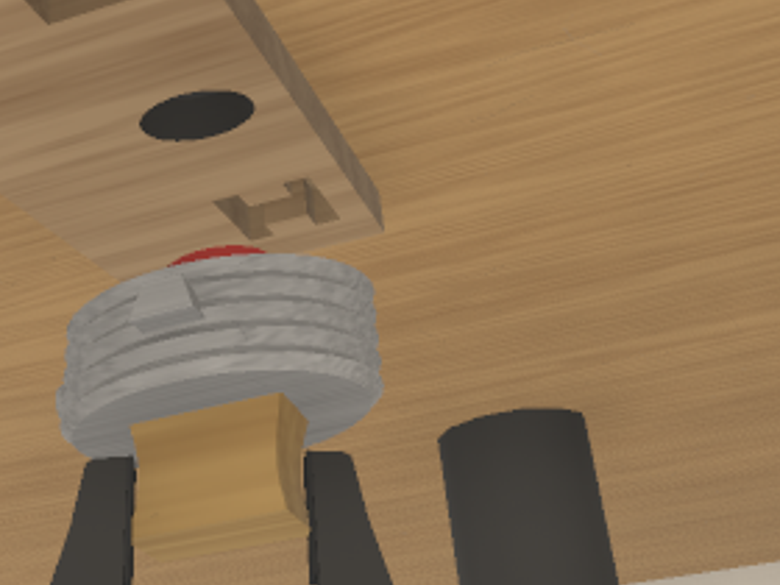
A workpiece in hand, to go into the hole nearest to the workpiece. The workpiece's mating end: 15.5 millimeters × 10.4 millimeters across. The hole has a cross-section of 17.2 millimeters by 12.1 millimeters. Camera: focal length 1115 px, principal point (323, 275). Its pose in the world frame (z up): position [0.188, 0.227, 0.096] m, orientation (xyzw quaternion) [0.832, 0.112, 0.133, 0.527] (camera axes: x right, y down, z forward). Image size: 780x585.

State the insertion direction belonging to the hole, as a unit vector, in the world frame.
[0.00, 0.00, -1.00]
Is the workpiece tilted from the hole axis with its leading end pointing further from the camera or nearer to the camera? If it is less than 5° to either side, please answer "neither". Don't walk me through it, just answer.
further
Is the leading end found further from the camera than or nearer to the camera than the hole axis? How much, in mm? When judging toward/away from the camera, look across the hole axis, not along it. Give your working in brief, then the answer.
Leading end at (217, 268), hole at (197, 116)
Gap along the axis ≈ 26.7 mm
Pushed straight in, it lands at (205, 95)
Its miss has a component of 21.1 px nearer to the camera
Scale that way ≈ 3.93 px/mm
Offset = 21.1 / 3.93 = 5.4 mm
=> 5.4 mm nearer
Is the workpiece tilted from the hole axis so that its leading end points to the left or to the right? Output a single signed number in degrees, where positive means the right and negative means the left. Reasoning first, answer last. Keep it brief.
Leading end at (217, 268)
30 mm back along its center line: (220, 488)
If it were straight, that would be at (234, 498)
The difference has a component of 12.9 px to the left
At about 8.62 px/mm, that's 12.9 / 8.62 = 1.5 mm
Its rear end leans asin(1.5 / 30) = 3° that way, so its leading end points to the right
=> +3
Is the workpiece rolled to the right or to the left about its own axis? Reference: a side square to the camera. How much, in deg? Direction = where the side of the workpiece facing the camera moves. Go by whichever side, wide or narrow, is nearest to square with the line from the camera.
24° left
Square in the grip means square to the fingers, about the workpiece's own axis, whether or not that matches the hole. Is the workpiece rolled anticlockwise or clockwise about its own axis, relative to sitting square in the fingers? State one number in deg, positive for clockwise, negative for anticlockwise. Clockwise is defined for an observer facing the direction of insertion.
-24
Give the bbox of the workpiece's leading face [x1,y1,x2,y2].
[164, 245, 271, 290]
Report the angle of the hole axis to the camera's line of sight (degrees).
57
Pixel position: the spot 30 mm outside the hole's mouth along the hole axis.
(210, 309)
